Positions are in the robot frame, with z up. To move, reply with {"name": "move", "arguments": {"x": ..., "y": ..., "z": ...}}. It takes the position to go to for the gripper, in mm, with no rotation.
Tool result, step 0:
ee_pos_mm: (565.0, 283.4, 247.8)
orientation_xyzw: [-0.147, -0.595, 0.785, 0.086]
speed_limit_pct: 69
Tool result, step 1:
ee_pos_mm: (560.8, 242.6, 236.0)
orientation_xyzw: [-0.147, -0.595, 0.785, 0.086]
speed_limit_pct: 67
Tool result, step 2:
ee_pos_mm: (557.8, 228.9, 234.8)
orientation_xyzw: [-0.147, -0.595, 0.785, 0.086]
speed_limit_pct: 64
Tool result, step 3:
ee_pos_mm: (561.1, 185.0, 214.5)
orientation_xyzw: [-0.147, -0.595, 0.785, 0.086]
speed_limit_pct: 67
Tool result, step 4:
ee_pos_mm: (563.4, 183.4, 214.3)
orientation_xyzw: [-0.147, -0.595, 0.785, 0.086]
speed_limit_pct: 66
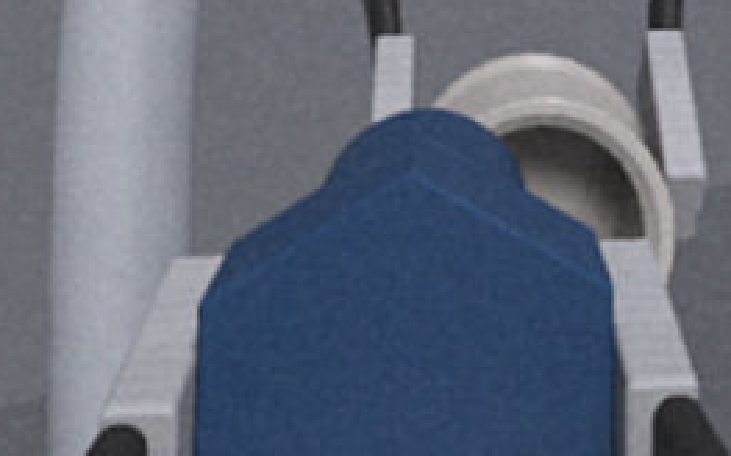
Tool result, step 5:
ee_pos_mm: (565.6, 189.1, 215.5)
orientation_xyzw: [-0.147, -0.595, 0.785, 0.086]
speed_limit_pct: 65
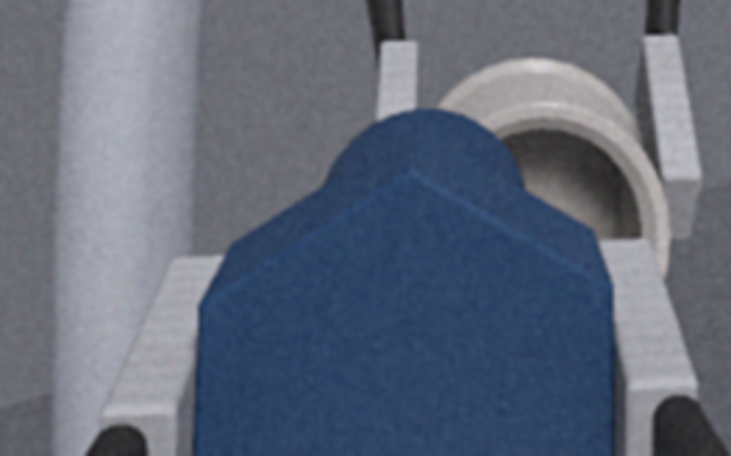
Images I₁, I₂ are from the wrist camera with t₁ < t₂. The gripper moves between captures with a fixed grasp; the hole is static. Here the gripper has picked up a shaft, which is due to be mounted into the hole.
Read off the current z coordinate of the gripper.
215.5
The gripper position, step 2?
(557.8, 228.9, 234.8)
